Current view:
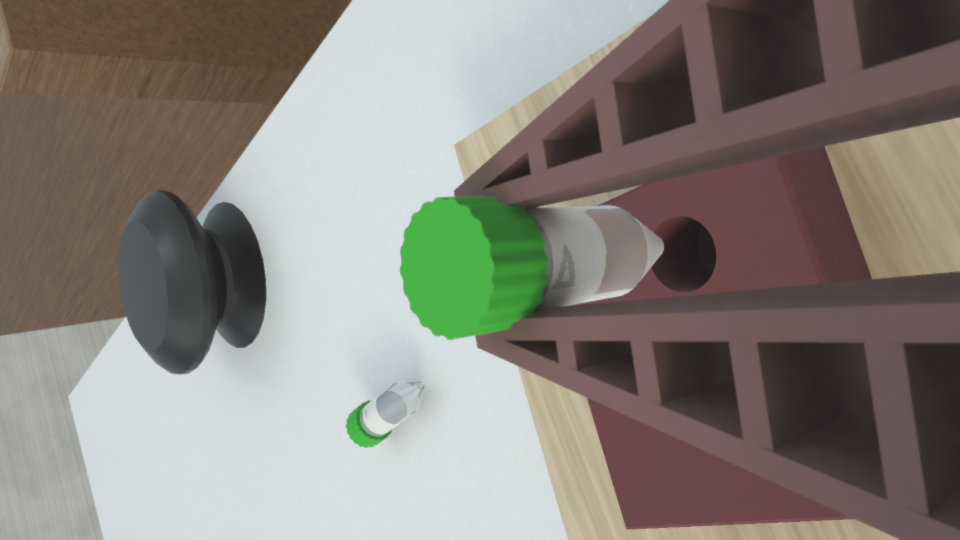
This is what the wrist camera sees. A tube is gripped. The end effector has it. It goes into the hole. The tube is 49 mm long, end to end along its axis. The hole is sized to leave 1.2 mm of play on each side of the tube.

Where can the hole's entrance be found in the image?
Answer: (681, 254)
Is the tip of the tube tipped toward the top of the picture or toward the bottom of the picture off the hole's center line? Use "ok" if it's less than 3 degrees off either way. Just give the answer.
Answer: ok
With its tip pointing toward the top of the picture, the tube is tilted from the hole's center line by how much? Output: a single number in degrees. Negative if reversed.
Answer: -2
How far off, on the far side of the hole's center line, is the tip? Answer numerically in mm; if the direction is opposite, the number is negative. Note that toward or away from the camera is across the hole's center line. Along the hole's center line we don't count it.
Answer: -18
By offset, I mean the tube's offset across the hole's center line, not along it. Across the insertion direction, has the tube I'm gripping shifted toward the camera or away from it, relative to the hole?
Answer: It has shifted toward the camera.
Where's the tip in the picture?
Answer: (654, 246)
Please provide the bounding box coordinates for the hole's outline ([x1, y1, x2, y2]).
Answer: [648, 216, 716, 292]
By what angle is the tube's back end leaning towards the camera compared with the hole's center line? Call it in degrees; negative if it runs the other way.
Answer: 1
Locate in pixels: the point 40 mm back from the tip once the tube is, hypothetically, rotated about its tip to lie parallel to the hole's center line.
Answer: (490, 273)
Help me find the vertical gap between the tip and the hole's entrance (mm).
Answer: 36 mm
